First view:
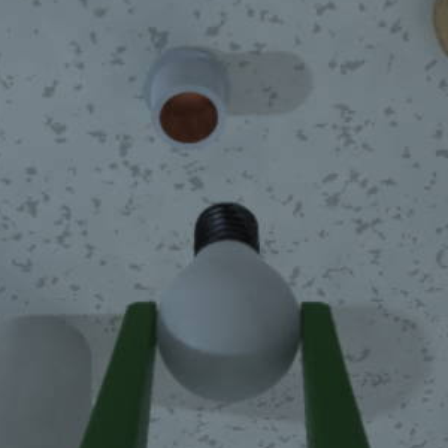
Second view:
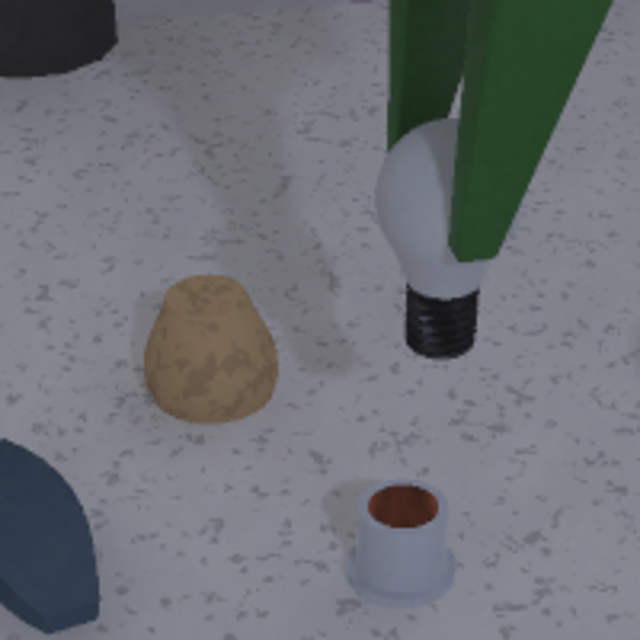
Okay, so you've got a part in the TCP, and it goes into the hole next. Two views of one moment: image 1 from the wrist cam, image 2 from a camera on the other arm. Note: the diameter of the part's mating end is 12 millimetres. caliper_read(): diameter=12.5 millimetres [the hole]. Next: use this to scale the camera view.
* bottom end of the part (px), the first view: [226, 226]
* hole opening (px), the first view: [188, 118]
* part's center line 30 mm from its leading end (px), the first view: [229, 345]
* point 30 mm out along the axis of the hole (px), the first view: [194, 199]
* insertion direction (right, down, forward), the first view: [-0.09, -0.50, 0.86]
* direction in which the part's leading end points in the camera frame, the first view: [-0.04, -0.49, 0.87]
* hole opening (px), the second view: [403, 506]
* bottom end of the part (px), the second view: [439, 340]
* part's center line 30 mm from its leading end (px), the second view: [450, 173]
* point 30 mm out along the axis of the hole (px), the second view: [408, 358]
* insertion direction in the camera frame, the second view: [0.01, 0.70, 0.71]
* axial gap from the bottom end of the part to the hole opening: 28.3 mm
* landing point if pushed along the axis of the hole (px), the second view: [432, 479]
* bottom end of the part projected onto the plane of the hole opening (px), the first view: [216, 147]

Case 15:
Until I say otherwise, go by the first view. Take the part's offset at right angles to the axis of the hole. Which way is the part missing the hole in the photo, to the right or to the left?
It's missing it to the right.

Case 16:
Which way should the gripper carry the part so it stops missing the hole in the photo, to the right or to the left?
It should carry it to the left.

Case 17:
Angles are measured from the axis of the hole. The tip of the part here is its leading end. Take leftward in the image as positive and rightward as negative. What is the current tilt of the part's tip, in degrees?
-3.2°

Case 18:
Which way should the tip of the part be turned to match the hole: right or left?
Left

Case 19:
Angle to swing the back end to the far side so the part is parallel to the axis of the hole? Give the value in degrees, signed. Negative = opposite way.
1.0

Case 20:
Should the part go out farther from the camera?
No
